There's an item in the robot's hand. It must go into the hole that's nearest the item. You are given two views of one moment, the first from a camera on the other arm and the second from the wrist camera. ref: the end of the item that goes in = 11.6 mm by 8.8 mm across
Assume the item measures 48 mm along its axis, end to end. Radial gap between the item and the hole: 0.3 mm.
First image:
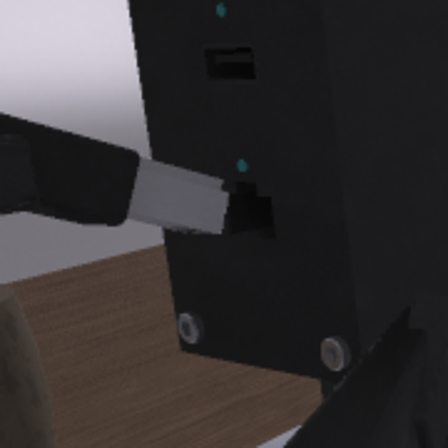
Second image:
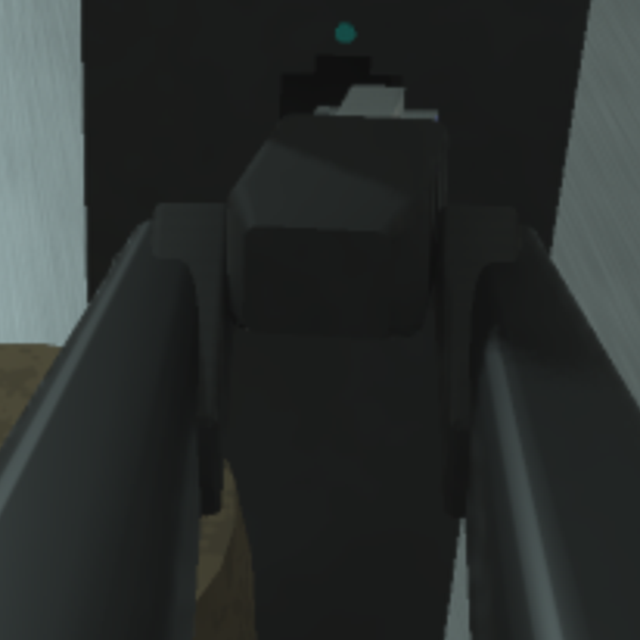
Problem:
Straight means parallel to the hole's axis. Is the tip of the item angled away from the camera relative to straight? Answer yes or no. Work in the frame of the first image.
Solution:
no
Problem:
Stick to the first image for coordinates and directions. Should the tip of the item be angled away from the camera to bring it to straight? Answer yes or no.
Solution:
yes
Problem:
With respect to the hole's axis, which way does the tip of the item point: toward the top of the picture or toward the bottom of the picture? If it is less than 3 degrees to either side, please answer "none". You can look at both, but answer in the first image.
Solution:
down
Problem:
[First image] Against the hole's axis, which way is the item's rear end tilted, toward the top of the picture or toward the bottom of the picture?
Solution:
up
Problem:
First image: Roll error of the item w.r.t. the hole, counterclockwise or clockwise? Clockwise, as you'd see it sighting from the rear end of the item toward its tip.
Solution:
counterclockwise
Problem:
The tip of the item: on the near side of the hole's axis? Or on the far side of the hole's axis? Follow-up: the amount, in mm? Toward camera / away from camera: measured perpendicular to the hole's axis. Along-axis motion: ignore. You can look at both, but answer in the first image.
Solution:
3 mm to the near side
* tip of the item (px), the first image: [209, 213]
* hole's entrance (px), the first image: [250, 216]
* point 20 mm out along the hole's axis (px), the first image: [140, 238]
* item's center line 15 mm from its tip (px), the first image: [114, 189]
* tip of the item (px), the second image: [377, 142]
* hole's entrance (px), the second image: [340, 103]
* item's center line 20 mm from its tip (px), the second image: [356, 191]
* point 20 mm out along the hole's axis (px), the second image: [350, 227]
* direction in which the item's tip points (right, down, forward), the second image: [0.12, -0.23, 0.97]
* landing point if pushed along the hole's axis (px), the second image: [371, 85]
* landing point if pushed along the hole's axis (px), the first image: [259, 203]
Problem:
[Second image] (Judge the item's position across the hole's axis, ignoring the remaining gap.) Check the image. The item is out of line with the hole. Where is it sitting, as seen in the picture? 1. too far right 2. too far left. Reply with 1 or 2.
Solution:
1
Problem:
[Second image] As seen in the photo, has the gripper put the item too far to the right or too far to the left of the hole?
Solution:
It has put it too far to the right.
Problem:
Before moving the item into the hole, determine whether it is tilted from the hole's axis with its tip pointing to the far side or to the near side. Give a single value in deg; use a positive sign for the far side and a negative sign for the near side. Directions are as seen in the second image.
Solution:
24.6
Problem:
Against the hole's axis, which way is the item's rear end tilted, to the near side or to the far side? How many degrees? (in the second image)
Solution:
24.6 degrees to the near side
